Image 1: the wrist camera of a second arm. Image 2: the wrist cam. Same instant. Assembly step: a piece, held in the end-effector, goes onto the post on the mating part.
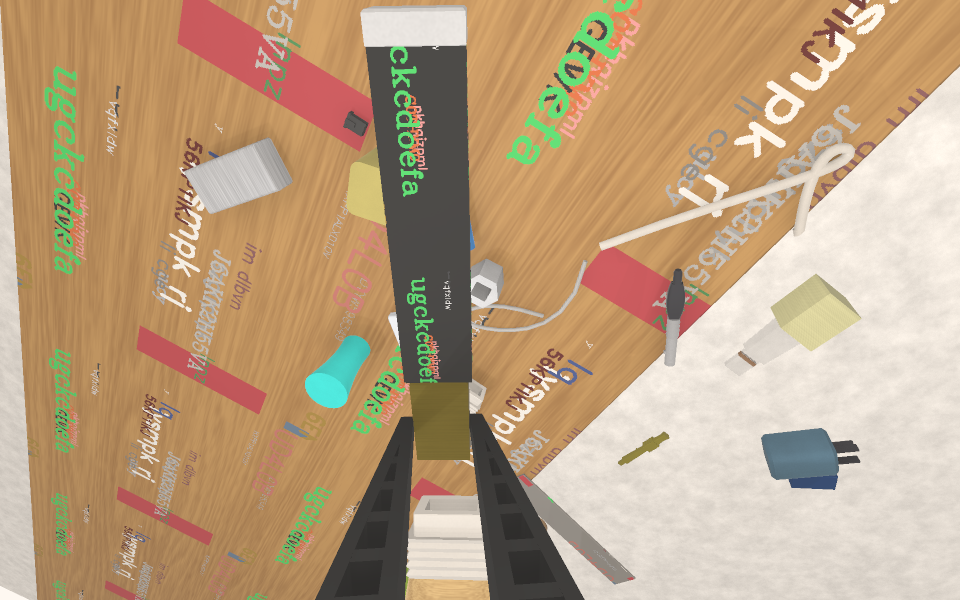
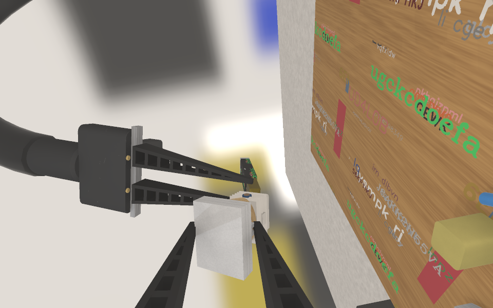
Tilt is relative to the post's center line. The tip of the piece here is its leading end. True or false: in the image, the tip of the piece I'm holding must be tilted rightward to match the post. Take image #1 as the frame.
False
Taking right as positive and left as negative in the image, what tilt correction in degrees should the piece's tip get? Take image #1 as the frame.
-2°
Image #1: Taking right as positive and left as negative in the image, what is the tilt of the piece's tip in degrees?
2°
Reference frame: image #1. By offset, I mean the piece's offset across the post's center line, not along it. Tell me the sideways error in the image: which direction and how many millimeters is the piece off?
Right, 2 mm
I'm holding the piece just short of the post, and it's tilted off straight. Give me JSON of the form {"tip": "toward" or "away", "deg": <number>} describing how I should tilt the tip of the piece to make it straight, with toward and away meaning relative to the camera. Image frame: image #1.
{"tip": "toward", "deg": 32}
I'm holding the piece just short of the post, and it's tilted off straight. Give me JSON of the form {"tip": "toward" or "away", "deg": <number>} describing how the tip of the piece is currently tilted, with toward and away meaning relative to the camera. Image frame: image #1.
{"tip": "away", "deg": 32}
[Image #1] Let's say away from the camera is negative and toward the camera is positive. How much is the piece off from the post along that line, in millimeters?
+1 mm
